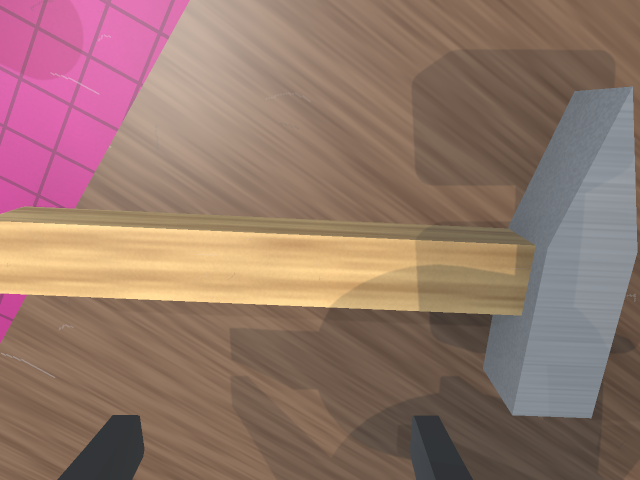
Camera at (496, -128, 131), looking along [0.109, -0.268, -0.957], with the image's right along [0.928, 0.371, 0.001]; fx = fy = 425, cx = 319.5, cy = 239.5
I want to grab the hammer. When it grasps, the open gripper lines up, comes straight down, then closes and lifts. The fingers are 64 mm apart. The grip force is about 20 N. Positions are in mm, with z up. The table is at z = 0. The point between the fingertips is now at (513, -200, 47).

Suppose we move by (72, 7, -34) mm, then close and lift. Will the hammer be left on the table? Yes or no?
Yes

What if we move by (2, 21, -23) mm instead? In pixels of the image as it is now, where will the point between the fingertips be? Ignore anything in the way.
(318, 316)

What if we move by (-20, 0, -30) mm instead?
(224, 340)
